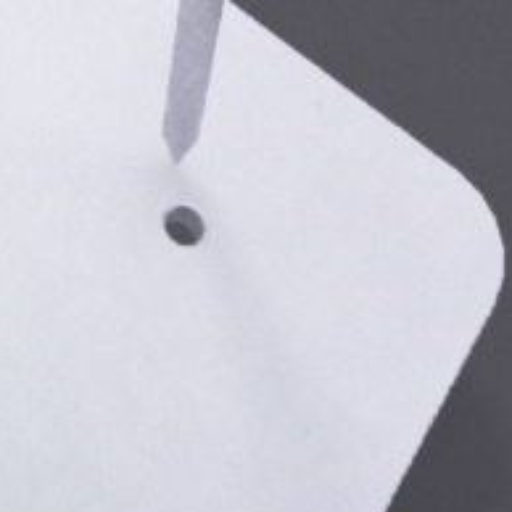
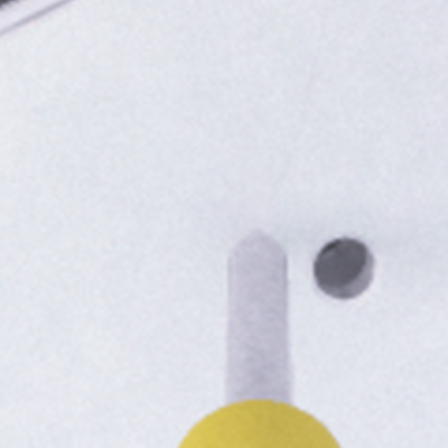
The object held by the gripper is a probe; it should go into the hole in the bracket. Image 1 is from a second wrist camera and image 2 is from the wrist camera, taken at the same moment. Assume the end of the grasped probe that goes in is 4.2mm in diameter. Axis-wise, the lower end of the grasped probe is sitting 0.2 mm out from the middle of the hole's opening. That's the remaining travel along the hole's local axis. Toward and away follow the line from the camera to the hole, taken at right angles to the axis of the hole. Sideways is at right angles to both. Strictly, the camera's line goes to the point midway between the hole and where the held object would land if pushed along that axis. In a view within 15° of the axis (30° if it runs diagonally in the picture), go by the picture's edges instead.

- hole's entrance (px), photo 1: (185, 224)
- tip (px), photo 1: (176, 161)
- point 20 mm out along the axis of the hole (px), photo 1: (237, 139)
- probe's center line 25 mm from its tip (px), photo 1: (197, 30)
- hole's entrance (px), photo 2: (345, 270)
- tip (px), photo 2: (257, 231)
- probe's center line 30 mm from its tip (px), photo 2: (258, 412)
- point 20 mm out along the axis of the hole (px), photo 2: (397, 347)
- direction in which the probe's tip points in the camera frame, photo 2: [0.00, -0.23, 0.97]
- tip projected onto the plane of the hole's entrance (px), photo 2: (257, 230)
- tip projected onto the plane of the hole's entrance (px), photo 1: (175, 161)

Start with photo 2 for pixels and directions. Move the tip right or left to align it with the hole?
right

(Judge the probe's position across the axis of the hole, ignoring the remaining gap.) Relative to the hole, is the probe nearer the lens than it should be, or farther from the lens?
Nearer

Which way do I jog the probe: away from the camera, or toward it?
away

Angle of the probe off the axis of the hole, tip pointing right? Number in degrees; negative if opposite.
10

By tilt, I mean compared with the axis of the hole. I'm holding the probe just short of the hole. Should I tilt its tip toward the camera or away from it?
Away from the camera.

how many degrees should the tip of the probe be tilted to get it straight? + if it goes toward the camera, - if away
-3°

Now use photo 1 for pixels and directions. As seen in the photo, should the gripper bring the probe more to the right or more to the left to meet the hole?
It should bring it more to the right.

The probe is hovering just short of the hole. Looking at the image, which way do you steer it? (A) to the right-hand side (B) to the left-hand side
A
